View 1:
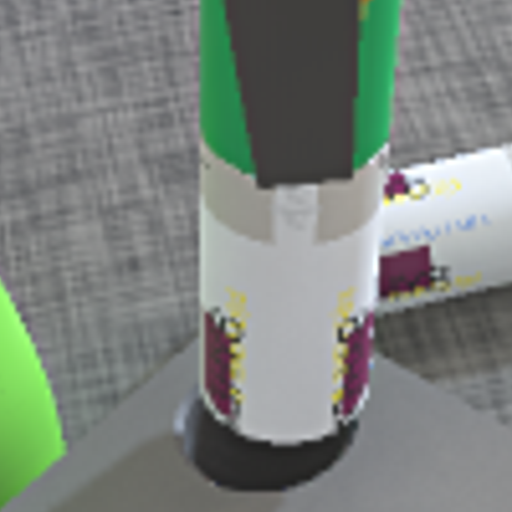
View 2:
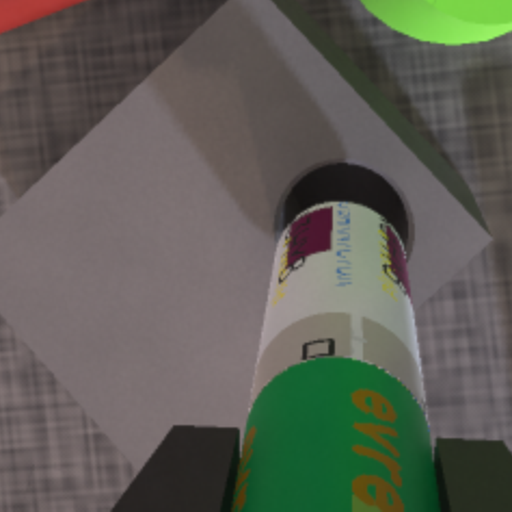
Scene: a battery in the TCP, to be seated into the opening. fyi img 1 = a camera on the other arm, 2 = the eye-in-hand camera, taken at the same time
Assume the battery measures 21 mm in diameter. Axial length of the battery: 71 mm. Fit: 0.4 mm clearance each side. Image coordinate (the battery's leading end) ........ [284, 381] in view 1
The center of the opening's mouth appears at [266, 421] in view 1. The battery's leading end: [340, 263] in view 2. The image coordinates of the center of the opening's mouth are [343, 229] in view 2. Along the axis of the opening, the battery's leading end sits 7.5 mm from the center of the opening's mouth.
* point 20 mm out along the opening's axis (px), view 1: [249, 312]
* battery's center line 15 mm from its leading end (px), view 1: [287, 295]
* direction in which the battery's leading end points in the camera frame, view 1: [-0.09, 0.66, 0.75]
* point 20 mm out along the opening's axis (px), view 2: [342, 275]
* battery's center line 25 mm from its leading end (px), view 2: [338, 356]
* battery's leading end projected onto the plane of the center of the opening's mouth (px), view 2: [341, 247]
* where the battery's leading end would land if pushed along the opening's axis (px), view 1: [289, 421]

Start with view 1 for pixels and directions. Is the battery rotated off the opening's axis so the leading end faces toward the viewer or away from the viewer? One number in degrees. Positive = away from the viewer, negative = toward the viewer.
0

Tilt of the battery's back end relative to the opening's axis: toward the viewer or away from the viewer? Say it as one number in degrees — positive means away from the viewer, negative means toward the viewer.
0

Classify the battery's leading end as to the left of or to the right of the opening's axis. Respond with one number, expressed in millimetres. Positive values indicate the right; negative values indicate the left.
+3

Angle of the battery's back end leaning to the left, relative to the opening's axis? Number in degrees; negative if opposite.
-7

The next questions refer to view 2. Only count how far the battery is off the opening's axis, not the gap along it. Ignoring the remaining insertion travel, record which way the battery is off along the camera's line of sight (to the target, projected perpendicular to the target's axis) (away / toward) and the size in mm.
Away, 3 mm

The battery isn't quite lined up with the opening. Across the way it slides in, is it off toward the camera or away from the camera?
away
